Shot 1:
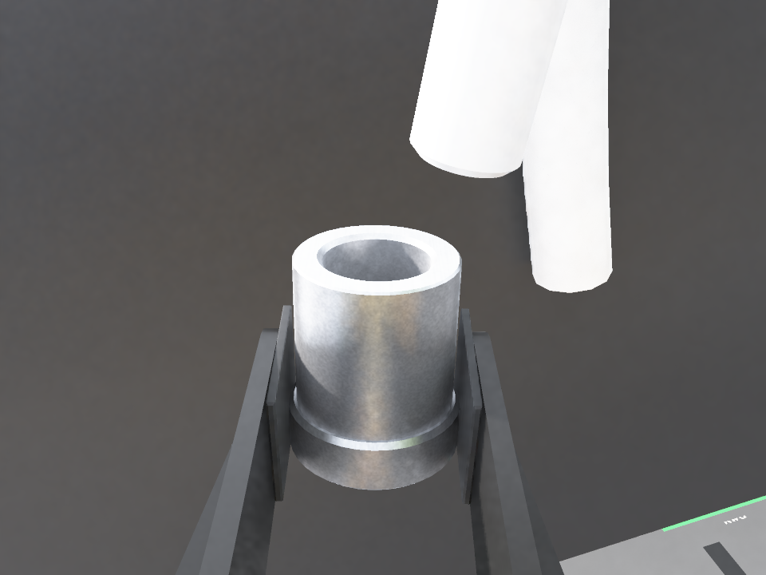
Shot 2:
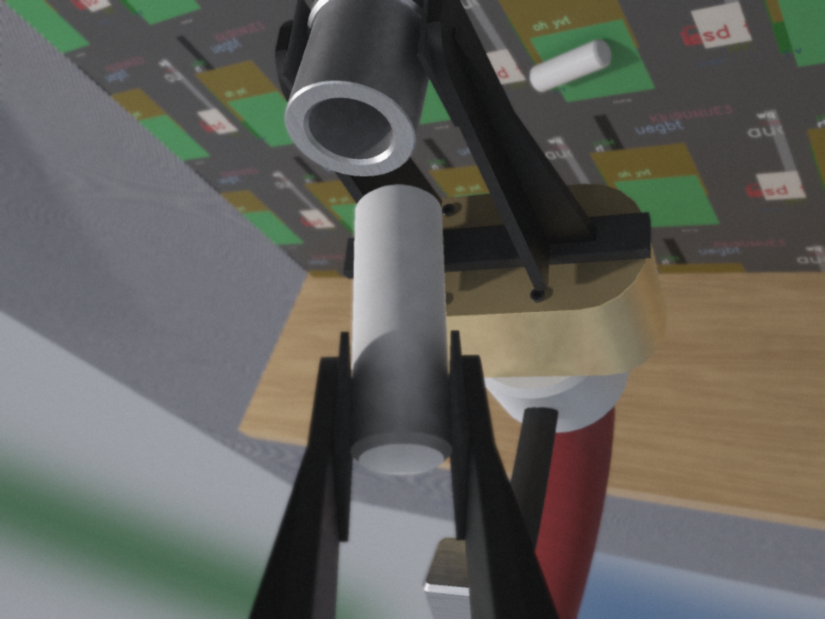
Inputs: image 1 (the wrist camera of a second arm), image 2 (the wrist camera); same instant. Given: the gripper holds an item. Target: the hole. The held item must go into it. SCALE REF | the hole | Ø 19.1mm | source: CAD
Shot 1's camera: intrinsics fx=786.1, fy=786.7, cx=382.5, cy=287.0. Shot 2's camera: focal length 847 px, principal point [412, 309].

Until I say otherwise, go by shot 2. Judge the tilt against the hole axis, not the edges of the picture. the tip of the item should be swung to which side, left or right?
right
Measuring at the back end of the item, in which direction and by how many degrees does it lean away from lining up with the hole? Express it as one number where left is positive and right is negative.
-10°
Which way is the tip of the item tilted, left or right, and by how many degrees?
Left, 10 degrees
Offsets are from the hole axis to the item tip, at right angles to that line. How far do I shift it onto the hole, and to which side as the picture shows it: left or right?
13.8 mm to the left
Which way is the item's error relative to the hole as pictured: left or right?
Right
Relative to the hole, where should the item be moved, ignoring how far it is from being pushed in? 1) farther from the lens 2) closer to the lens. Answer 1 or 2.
1
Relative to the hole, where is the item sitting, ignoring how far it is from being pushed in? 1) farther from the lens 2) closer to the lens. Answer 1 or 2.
2
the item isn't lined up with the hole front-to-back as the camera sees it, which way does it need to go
back, away from the camera
